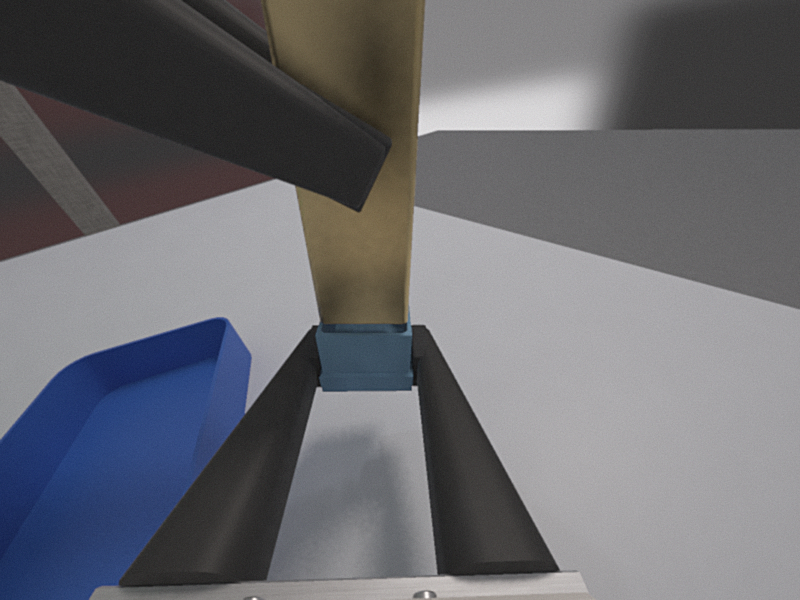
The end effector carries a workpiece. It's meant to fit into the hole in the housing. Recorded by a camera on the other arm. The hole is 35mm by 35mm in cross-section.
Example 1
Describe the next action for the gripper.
It's lined up and straight, so slide it straight in.
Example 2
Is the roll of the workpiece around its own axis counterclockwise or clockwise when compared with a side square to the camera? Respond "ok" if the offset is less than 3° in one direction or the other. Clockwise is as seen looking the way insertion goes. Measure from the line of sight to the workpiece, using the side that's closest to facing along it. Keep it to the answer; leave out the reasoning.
clockwise
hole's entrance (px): (366, 306)
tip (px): (366, 299)
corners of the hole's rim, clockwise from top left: (333, 284), (404, 284), (408, 332), (319, 333)
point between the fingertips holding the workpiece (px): (378, 160)
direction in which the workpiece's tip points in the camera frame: [-0.02, 0.80, 0.60]
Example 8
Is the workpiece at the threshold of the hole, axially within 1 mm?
no
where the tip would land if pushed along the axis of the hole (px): (366, 306)
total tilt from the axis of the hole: 0°
